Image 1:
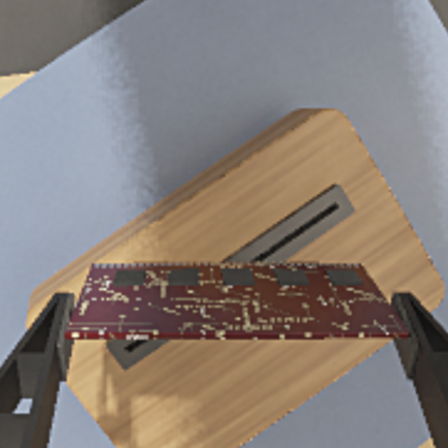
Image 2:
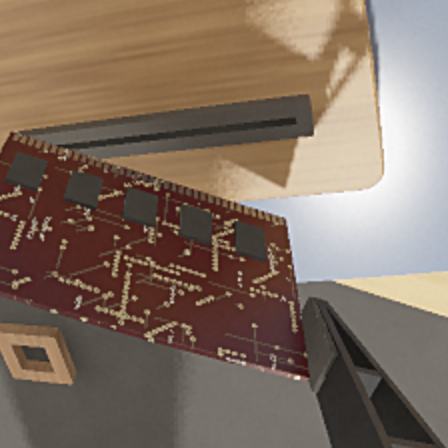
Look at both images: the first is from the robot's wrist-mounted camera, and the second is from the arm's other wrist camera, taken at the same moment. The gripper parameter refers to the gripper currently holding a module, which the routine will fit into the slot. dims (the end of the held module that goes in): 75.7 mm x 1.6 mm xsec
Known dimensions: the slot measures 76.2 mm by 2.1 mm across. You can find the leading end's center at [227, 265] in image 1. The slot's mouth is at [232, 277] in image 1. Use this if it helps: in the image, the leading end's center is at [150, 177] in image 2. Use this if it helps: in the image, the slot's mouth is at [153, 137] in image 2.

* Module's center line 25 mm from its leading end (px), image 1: [232, 292]
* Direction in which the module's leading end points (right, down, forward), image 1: [0.01, -0.33, 0.94]
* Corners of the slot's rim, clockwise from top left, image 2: [31, 148], [291, 117], [292, 125], [33, 154]
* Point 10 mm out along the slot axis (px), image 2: [143, 157]
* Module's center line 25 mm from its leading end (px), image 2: [143, 235]
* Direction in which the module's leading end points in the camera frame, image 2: [0.10, -0.50, 0.86]
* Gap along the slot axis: 10 mm
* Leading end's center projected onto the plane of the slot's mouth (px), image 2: [159, 157]
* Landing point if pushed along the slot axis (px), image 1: [221, 259]

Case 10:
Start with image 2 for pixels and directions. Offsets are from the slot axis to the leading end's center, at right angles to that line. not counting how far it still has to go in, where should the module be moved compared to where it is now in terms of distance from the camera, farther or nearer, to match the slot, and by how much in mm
nearer, 5 mm

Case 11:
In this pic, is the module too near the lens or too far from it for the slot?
Too far

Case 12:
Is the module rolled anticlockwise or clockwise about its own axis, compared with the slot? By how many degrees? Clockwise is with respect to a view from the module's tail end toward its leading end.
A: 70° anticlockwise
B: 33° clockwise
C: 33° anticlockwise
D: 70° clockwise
B

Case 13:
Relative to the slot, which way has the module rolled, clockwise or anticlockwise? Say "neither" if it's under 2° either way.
Clockwise

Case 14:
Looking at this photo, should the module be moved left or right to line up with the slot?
It should be moved left.

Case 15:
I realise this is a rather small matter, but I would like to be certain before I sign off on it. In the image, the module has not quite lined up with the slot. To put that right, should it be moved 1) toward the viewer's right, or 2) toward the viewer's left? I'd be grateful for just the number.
2

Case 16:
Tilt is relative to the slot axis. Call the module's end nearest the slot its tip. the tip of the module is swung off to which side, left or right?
left

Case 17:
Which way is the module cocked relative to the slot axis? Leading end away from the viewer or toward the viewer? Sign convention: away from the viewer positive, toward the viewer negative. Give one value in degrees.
6

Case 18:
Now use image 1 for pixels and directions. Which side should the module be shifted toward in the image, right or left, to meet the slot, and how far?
Right, 4 mm

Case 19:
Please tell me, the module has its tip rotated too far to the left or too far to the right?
Too far to the right.

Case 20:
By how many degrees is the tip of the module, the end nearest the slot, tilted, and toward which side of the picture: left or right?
9° to the right
